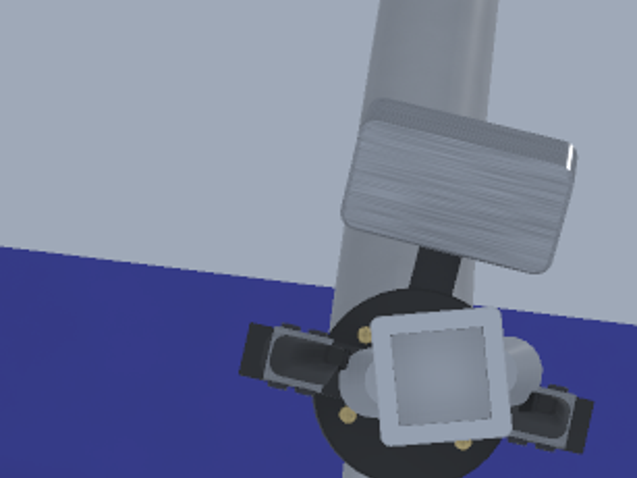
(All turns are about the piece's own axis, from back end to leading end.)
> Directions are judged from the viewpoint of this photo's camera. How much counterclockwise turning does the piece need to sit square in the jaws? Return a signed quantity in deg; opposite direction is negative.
-18

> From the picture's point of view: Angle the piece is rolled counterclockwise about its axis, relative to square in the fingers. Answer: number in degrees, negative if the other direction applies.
18
